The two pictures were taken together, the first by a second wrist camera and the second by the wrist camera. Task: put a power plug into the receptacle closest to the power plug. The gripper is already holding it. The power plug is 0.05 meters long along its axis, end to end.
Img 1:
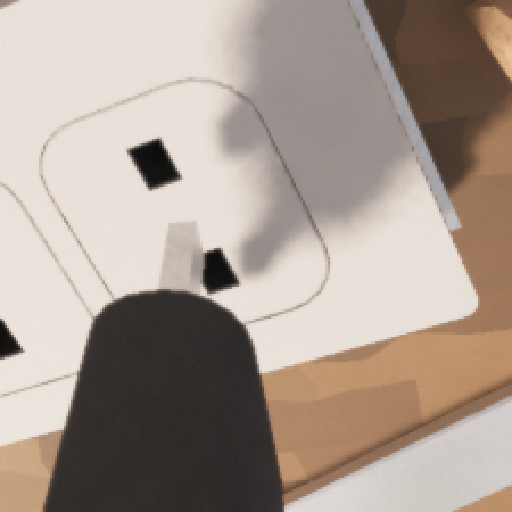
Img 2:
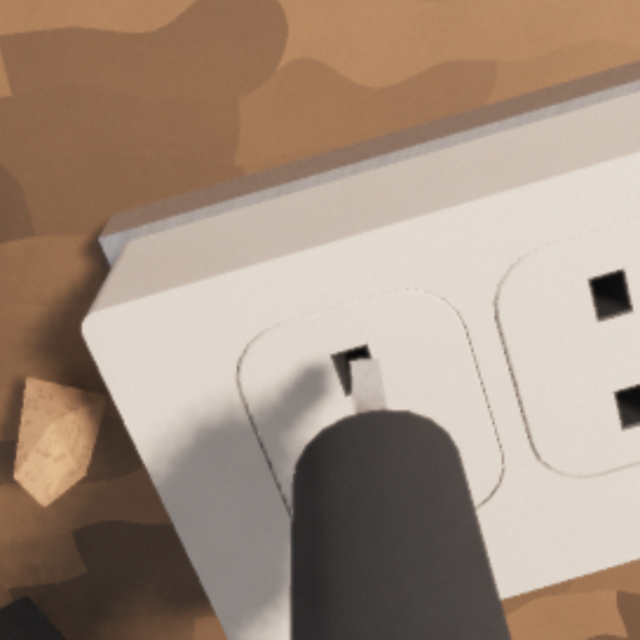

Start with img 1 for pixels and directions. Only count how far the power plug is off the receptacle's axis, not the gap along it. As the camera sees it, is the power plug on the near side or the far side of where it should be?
the far side
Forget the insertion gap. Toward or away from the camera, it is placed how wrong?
Too far away from the camera
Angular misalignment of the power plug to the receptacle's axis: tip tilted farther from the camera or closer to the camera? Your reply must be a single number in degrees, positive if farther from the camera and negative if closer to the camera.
-2.2
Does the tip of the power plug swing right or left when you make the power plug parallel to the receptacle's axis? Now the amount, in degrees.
left, 1.4°
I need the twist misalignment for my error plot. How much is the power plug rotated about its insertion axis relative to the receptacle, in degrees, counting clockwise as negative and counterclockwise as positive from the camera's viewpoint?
-15.2°
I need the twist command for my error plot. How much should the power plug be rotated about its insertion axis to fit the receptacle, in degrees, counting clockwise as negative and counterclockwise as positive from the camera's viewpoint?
15.2°
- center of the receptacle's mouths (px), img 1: (185, 219)
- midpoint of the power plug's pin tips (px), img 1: (200, 296)
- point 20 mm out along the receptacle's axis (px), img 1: (175, 318)
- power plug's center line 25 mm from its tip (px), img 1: (184, 465)
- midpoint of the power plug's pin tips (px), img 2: (366, 442)
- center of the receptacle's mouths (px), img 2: (375, 425)
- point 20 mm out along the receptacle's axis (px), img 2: (384, 533)
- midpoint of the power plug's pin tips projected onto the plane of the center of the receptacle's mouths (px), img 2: (363, 395)
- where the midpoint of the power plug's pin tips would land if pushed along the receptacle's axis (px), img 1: (203, 248)
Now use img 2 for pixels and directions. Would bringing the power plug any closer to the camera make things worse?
Yes
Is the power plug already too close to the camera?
Yes
